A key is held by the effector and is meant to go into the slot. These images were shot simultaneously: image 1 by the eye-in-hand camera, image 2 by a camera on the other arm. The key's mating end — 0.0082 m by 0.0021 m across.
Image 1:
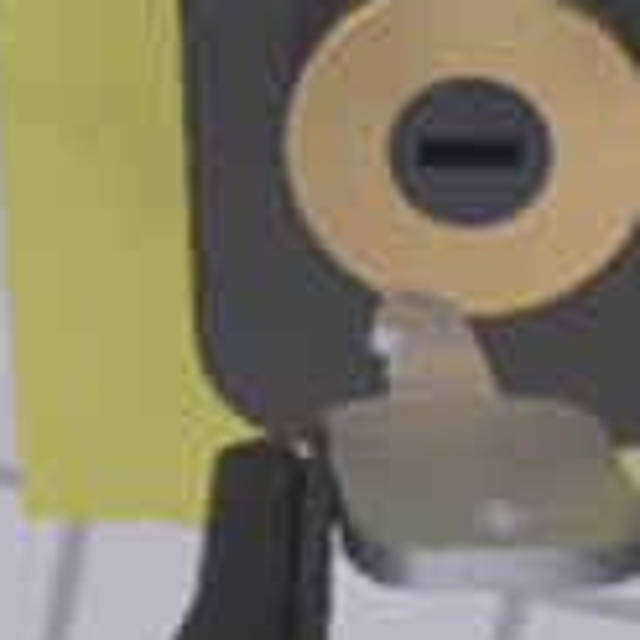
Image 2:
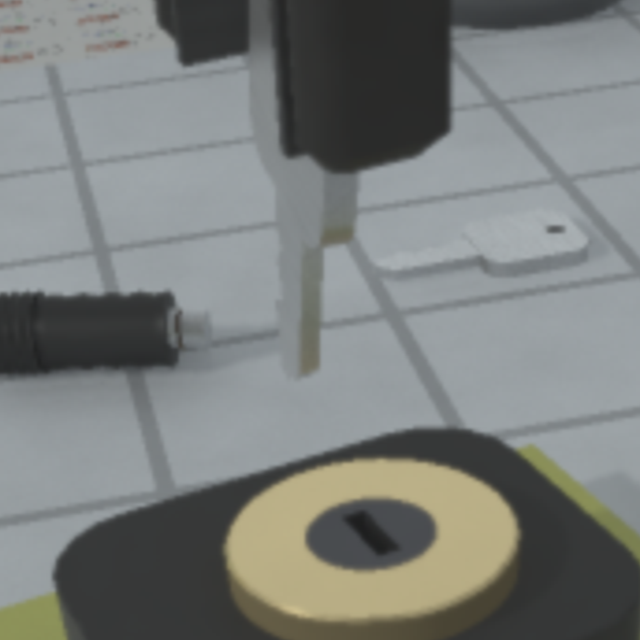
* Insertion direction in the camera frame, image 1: [0.07, -0.35, 0.93]
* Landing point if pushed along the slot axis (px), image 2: (309, 523)
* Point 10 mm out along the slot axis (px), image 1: (466, 203)
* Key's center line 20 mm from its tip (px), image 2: (299, 193)
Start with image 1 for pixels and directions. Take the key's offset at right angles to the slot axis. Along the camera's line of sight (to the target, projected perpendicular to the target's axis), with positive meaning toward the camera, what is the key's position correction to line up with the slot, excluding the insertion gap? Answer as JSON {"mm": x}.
{"mm": 5.3}
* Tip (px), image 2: (294, 371)
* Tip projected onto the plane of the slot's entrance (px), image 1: (409, 204)
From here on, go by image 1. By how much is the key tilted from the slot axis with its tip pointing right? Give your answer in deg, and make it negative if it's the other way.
-14
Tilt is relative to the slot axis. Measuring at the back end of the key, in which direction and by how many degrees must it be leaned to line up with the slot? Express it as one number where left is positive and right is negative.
+14°
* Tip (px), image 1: (398, 300)
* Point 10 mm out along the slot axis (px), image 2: (365, 450)
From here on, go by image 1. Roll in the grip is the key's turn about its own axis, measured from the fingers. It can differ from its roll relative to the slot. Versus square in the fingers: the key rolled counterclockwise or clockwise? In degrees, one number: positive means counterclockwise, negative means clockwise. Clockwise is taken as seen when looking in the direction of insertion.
-6
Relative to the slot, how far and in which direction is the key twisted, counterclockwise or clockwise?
It's twisted 6° clockwise.
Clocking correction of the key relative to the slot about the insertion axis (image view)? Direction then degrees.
CCW 6 deg
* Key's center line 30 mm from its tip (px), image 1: (480, 493)
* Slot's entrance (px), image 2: (371, 533)
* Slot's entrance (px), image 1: (469, 153)
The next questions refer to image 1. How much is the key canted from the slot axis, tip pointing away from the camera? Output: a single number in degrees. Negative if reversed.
2
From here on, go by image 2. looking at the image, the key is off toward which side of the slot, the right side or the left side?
the left side
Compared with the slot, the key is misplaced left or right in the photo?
Left
